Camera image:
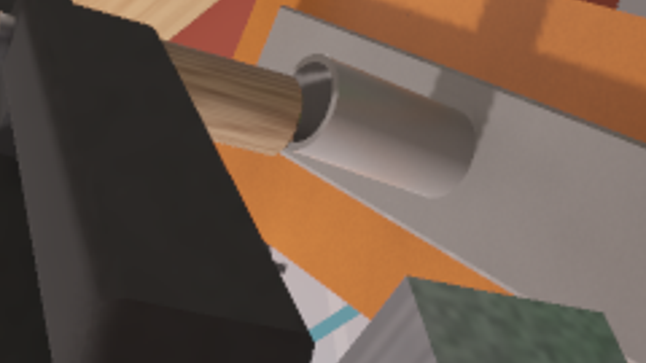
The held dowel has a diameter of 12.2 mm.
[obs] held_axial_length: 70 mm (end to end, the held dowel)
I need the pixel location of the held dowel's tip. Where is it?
(284, 116)

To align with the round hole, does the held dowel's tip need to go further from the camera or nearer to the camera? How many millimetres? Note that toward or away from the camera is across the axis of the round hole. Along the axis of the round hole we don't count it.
1.0 mm further

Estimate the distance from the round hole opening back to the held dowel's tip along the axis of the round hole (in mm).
3.2

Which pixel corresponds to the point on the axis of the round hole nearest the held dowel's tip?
(288, 95)

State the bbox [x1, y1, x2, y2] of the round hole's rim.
[278, 61, 332, 142]

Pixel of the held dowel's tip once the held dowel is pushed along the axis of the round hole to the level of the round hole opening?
(301, 122)

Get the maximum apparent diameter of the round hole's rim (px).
84

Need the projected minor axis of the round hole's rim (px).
48

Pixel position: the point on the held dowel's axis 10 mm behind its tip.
(224, 100)

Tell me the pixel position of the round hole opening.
(305, 101)

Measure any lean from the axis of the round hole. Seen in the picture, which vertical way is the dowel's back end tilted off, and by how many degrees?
Down, 5°

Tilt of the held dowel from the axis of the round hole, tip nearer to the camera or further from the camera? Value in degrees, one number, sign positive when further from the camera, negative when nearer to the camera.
-9

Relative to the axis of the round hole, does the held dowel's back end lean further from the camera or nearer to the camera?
further

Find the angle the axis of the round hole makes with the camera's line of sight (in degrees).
55
